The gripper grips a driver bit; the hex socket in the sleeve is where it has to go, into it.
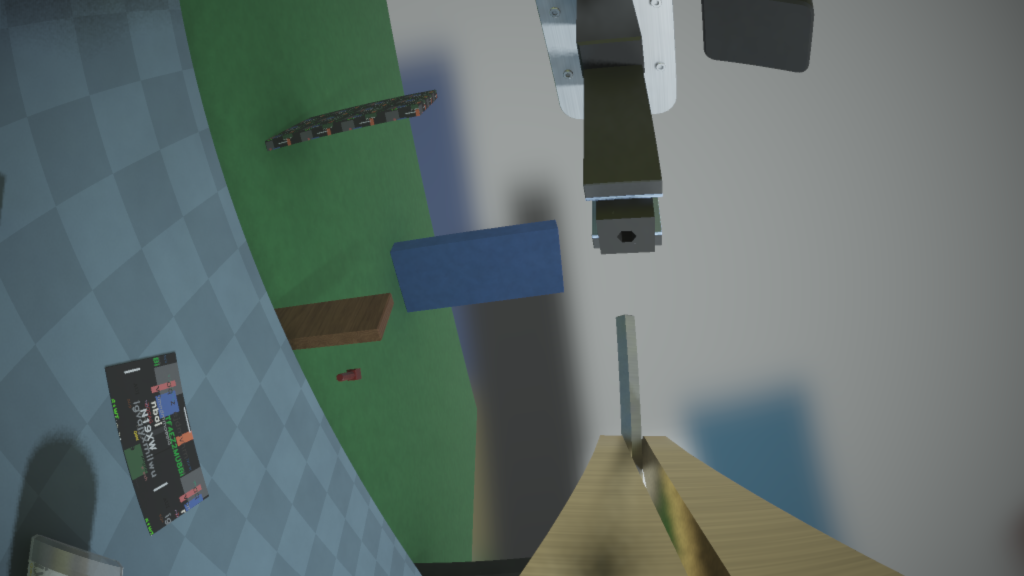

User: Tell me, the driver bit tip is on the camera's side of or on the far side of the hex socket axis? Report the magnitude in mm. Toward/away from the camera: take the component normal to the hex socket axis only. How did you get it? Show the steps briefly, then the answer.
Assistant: Leading end at (625, 317), hex socket at (626, 236)
Gap along the axis ≈ 27.1 mm
Pushed straight in, it lands at (622, 230)
Its miss has a component of 6.7 px towards the camera
Scale that way ≈ 2.37 px/mm
Offset = 6.7 / 2.37 = 2.8 mm
Answer: 2.8 mm to the camera's side
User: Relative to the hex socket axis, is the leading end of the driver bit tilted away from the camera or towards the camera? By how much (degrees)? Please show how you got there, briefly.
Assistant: If it were straight, the driver bit would be seen about 60° from end-on
It's seen about 70° from end-on
Its tail end leans 70 - 60 = 10° away from the camera, so its leading end points towards the camera
Answer: 10° towards
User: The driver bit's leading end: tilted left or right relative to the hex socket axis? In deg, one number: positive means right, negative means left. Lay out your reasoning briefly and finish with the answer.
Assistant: Leading end at (625, 317)
30 mm back along its center line: (631, 445)
If it were straight, that would be at (623, 441)
The difference has a component of 8.0 px right
At about 4.63 px/mm, that's 8.0 / 4.63 = 1.7 mm
Its tail end leans asin(1.7 / 30) = 3° that way, so its leading end points left
Answer: -3
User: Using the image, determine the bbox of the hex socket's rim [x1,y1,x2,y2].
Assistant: [617, 230, 636, 242]
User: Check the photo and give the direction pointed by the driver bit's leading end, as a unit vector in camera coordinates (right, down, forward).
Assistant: [0.02, -0.91, 0.40]
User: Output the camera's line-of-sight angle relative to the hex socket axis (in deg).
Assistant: 50
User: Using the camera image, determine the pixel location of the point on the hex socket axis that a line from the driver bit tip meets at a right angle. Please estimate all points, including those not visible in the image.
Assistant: (629, 323)
